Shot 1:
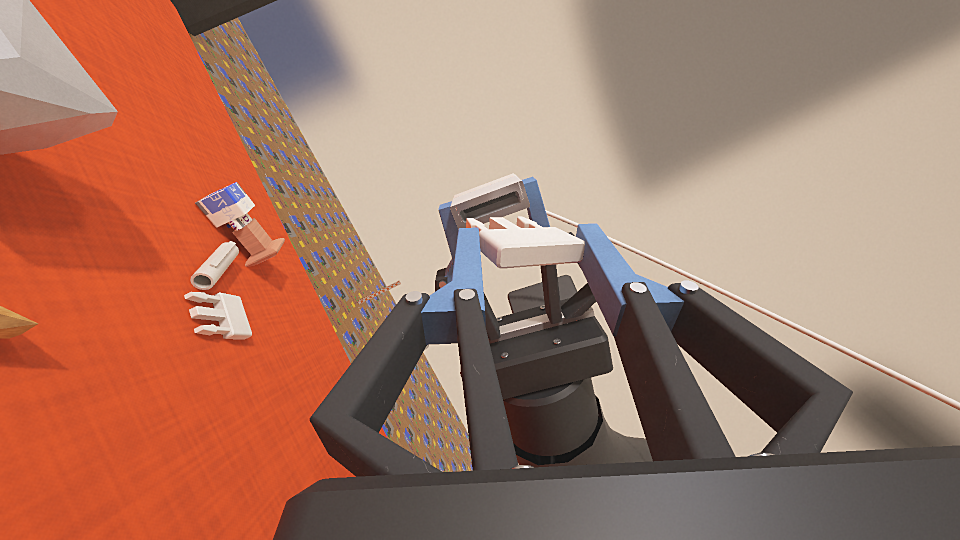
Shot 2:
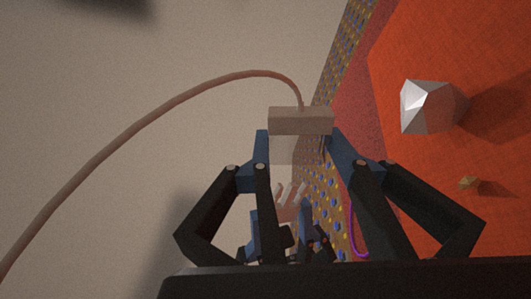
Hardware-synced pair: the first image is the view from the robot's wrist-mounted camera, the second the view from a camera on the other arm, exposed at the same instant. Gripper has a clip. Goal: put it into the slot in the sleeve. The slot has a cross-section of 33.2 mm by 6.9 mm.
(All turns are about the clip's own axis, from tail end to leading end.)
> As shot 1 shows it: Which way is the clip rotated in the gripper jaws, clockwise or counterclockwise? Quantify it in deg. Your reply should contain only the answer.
5° clockwise
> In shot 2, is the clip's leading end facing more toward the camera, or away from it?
Toward
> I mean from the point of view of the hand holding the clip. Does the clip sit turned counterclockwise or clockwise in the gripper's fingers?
Clockwise
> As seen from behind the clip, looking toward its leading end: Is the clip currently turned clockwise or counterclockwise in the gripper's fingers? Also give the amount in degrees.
5° clockwise
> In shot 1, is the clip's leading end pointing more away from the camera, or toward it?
Away
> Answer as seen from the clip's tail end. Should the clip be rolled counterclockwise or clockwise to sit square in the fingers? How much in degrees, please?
5° counterclockwise
